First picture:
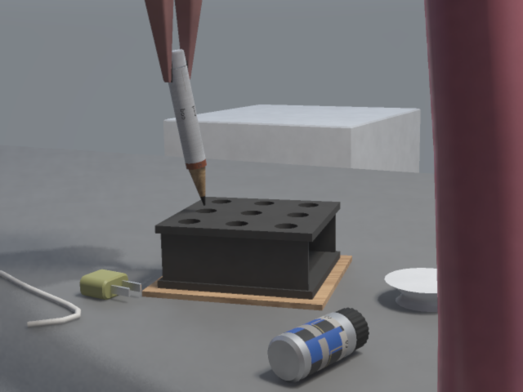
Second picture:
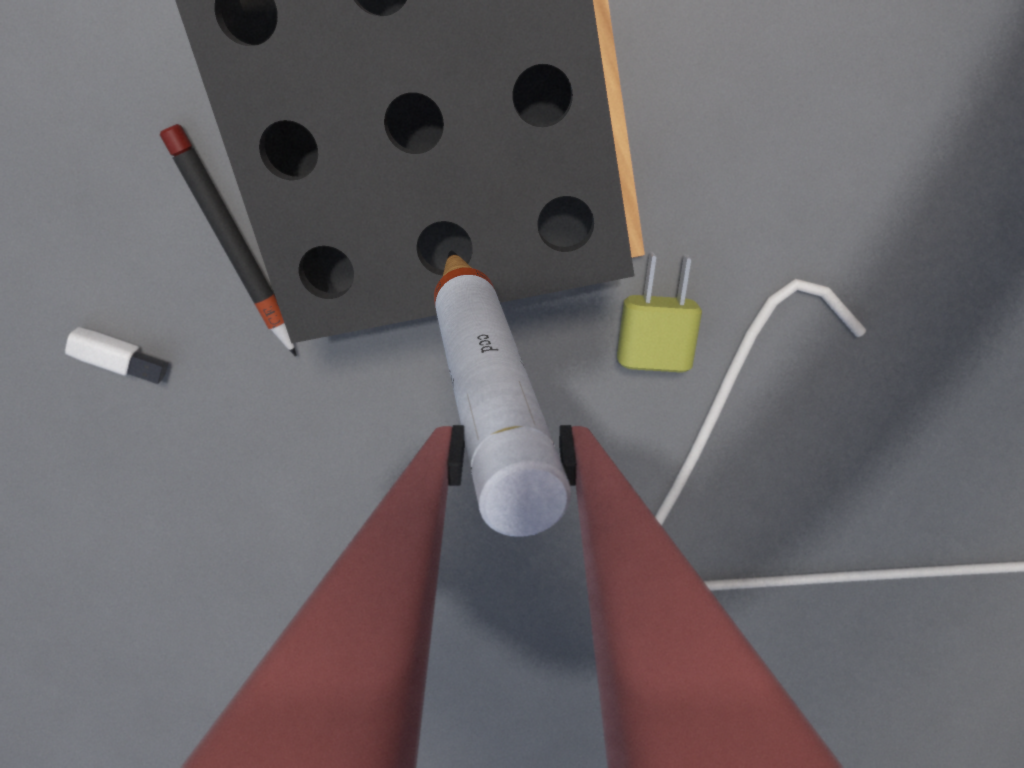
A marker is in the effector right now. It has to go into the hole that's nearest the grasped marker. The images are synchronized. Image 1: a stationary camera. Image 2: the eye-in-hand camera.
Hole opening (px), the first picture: [206, 210]
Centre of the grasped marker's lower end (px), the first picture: [204, 205]
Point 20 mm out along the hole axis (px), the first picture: [205, 186]
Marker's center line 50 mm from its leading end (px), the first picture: [192, 145]
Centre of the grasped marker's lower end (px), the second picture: [451, 253]
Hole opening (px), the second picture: [444, 248]
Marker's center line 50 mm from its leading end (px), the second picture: [472, 323]
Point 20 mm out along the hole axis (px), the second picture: [439, 267]
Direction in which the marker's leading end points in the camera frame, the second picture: [-0.17, -0.49, 0.86]
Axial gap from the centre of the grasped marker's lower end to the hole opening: 5 mm
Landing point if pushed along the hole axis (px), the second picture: [452, 248]
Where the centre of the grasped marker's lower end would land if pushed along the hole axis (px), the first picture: [204, 211]
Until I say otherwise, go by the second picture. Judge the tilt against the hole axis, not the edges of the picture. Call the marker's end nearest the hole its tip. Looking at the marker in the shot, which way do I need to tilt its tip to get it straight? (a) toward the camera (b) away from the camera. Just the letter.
b
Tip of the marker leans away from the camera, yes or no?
No
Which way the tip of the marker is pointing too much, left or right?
It points too much to the left.
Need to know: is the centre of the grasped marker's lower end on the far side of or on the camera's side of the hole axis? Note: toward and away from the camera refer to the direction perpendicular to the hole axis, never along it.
Camera's side
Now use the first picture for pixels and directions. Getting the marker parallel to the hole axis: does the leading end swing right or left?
Left
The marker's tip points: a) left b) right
b
